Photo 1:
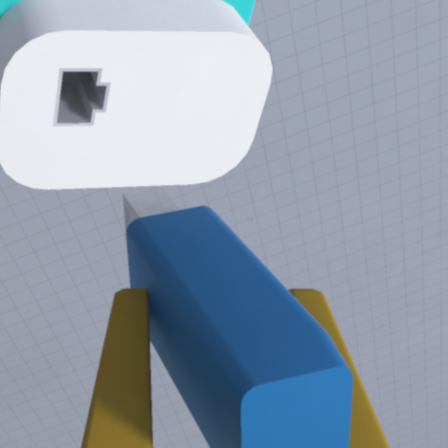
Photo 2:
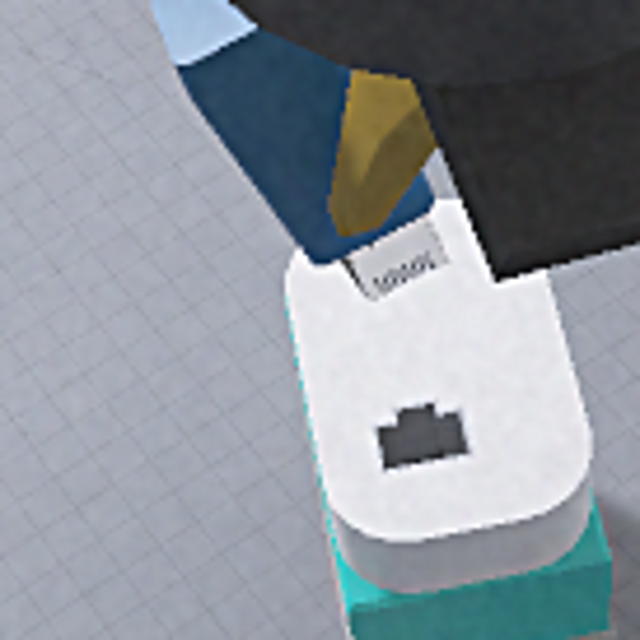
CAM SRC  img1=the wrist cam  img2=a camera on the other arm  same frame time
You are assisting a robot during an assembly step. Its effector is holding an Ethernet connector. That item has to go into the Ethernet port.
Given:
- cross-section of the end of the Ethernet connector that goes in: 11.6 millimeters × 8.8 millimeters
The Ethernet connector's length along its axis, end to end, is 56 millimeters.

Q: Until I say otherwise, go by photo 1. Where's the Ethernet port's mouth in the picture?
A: (77, 97)
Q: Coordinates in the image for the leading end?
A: (143, 219)
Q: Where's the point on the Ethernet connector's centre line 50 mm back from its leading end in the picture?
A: (272, 399)
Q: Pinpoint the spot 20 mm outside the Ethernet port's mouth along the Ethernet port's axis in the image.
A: (99, 155)
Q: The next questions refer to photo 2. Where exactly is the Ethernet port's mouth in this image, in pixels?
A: (422, 440)
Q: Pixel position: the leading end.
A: (401, 263)
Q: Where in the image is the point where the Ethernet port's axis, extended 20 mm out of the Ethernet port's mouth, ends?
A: (412, 364)
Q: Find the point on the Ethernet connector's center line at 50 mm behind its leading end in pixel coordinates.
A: (247, 31)
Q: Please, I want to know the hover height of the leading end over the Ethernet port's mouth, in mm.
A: 38 mm
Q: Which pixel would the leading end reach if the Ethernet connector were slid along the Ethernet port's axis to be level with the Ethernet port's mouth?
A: (421, 418)
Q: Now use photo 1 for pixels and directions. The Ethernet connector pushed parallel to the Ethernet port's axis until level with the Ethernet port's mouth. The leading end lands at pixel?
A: (93, 99)
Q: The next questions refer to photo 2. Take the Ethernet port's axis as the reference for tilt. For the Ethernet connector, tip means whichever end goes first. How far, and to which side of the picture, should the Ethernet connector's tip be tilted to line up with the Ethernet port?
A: 16° to the left
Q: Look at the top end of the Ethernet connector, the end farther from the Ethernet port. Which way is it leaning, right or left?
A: Left
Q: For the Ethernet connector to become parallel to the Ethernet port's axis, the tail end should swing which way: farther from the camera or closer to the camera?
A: farther
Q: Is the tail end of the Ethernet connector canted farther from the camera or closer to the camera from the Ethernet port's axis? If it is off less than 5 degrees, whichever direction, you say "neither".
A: neither
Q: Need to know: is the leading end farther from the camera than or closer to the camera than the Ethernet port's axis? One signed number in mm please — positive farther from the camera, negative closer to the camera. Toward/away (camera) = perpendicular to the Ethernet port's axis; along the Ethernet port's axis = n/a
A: 4
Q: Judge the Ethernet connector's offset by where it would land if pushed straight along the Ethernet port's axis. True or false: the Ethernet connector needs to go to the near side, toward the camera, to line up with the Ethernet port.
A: True
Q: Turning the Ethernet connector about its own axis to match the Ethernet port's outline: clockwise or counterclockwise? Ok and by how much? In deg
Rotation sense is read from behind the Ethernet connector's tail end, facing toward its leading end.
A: clockwise, 9 degrees
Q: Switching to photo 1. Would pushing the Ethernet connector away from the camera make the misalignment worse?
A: Yes
